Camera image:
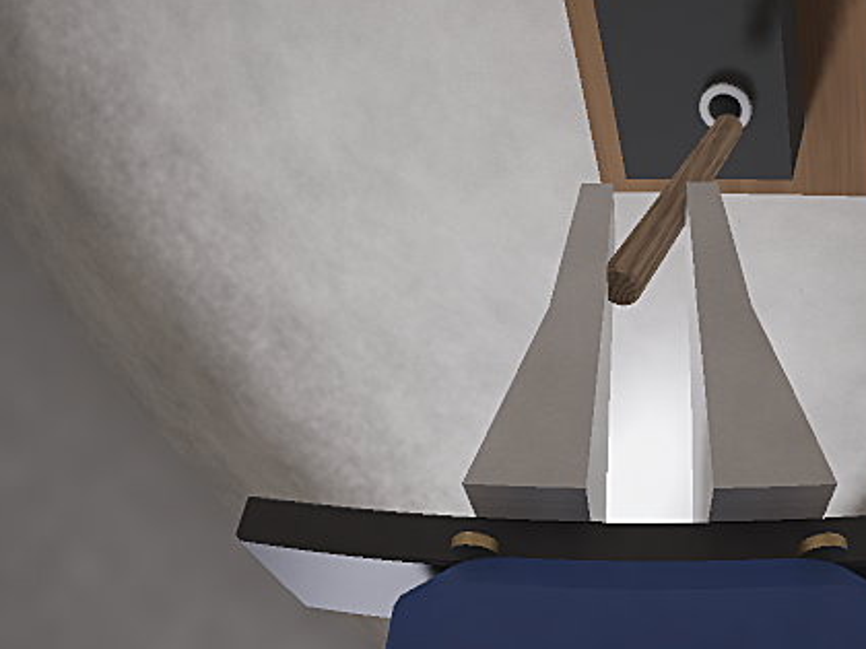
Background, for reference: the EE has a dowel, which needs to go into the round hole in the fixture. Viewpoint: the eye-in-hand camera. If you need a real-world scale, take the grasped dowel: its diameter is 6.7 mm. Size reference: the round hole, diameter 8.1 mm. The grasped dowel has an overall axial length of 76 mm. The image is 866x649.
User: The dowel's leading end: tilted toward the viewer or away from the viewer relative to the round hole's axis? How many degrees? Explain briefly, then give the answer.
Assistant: Leading end at [729, 126]
50 mm back along its center line: [668, 214]
If it were straight, that would be at [677, 241]
The difference has a component of 20.1 px toward the viewer
At about 4.68 px/mm, that's 20.1 / 4.68 = 4.3 mm
Its back end leans asin(4.3 / 50) = 5° that way, so its leading end points away from the viewer
Answer: Away, 5°
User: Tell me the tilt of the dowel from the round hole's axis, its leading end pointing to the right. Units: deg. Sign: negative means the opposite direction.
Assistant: +4
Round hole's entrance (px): [724, 109]
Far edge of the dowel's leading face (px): [724, 136]
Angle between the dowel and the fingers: 23°
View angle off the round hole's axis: 25°
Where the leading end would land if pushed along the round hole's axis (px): [735, 112]
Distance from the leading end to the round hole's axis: 2.7 mm
